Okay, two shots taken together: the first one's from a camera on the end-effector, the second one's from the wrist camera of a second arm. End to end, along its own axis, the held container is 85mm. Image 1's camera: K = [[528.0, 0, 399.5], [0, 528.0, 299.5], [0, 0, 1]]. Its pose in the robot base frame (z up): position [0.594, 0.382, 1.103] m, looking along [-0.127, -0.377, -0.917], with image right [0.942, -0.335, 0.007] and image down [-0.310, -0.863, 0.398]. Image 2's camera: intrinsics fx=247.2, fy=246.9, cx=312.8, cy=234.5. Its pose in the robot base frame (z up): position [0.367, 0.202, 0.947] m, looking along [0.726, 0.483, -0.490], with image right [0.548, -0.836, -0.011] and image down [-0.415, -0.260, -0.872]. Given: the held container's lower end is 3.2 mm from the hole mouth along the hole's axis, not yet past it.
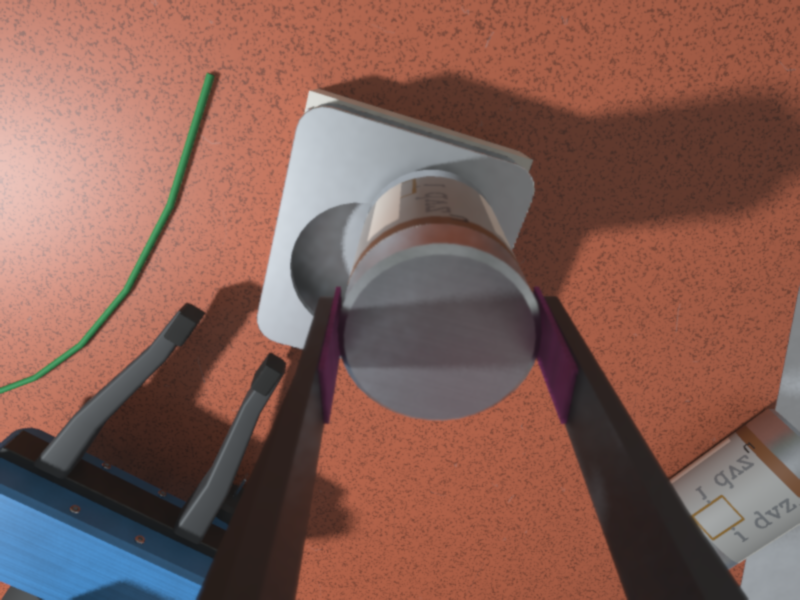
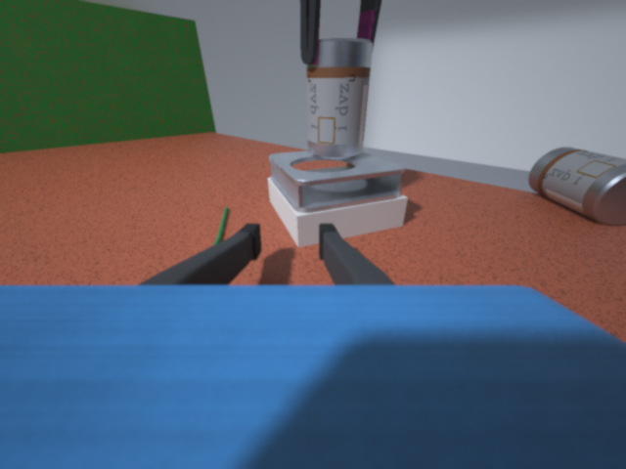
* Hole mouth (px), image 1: (360, 272)
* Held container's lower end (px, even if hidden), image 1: (429, 234)
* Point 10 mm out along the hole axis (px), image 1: (358, 280)
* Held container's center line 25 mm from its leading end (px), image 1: (431, 257)
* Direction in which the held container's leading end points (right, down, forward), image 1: [0.02, -0.44, 0.90]
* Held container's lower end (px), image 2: (335, 152)
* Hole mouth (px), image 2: (323, 163)
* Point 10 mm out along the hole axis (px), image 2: (323, 151)
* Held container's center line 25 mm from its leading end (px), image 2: (336, 124)
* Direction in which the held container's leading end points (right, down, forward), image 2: [0.01, 0.85, 0.53]
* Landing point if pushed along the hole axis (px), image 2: (334, 155)
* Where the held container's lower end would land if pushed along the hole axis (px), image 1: (429, 232)
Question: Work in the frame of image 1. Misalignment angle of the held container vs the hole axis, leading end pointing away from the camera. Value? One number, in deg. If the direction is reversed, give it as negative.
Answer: -3
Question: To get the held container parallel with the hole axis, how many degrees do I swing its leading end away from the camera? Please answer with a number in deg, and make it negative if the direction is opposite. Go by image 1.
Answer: 3
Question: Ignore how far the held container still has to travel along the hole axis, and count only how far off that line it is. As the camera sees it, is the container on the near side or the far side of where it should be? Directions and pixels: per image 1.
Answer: the near side
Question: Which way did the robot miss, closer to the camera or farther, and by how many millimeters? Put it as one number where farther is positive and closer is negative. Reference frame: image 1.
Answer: -17.3 mm
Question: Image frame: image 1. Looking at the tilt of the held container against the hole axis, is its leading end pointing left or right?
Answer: Right
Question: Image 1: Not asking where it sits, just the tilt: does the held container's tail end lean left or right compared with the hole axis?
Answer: Left
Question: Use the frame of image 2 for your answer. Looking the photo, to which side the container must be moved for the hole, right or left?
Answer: Left
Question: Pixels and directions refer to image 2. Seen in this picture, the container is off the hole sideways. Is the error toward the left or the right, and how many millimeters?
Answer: Toward the right, 10.4 mm
